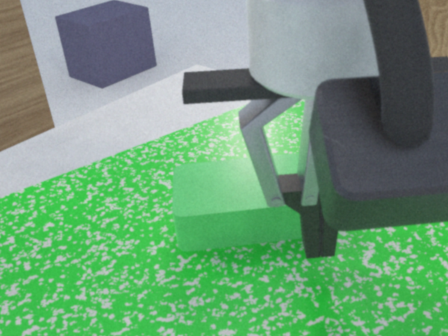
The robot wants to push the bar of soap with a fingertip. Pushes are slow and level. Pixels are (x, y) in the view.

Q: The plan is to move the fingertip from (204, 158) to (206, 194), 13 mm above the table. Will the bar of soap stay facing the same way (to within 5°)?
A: No.
